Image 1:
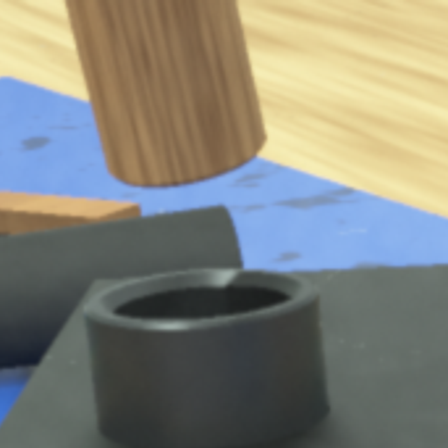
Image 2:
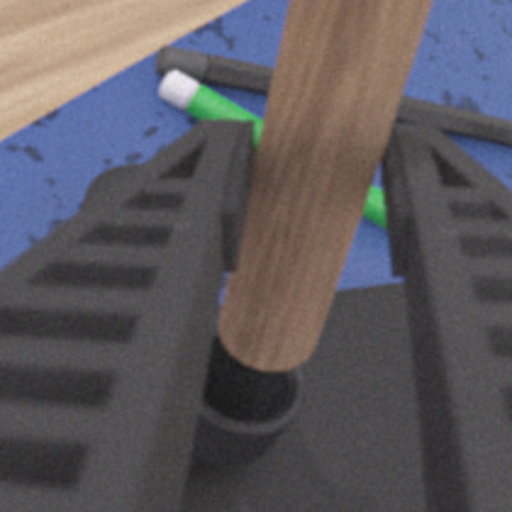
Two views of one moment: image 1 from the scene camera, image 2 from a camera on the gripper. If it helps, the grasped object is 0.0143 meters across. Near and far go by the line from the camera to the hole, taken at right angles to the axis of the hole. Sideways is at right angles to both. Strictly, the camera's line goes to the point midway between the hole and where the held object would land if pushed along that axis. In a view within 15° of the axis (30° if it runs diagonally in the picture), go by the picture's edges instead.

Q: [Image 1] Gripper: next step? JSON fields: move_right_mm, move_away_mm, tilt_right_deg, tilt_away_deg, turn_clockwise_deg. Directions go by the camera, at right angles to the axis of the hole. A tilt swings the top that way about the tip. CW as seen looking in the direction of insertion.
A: {"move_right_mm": -0.2, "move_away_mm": 0.8, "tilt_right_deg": 7, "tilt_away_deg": 8, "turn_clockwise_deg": 0}
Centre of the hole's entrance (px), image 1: [201, 295]
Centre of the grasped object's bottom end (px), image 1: [188, 159]
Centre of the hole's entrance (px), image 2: [243, 373]
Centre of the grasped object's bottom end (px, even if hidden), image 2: [267, 332]
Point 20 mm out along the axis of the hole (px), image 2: [291, 299]
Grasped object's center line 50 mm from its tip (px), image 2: [347, 48]
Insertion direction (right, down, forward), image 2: [-0.30, 0.63, 0.71]
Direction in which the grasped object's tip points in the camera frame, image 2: [-0.13, 0.69, 0.71]
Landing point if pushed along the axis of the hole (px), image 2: [239, 375]
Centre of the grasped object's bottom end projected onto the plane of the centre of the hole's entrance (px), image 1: [203, 296]
